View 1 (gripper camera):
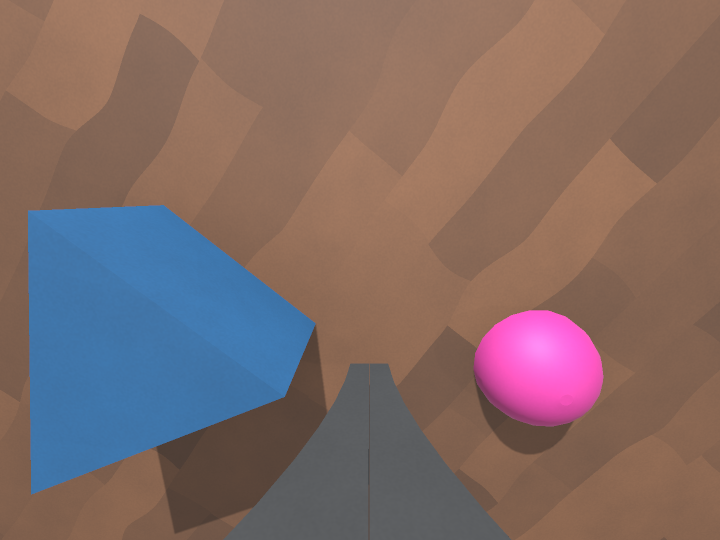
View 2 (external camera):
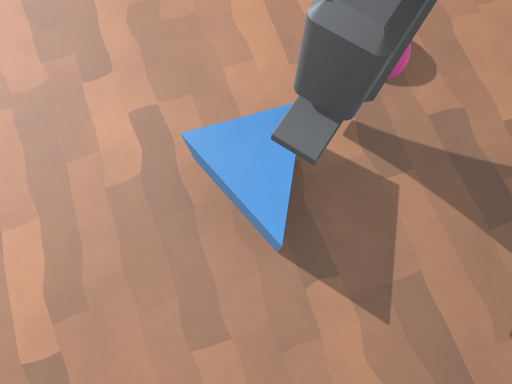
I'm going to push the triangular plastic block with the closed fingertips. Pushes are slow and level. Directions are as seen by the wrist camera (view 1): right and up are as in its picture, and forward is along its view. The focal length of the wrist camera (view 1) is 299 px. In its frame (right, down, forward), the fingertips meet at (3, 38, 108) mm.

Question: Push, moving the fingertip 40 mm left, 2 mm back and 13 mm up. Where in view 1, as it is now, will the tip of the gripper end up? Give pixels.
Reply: (256, 339)

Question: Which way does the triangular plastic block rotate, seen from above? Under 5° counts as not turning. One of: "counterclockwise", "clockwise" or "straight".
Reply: counterclockwise
